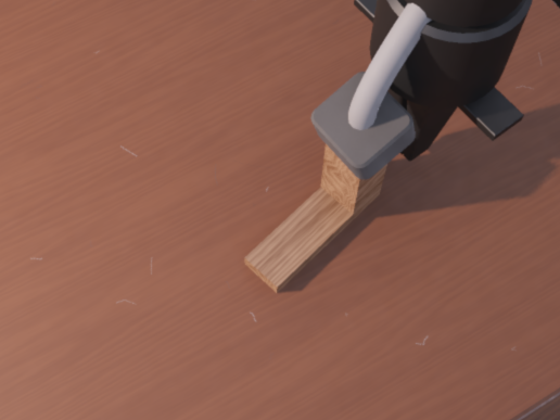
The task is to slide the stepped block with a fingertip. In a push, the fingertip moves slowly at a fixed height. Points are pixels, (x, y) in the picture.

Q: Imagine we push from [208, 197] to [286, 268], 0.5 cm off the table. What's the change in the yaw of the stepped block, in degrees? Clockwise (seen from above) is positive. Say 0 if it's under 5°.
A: -29
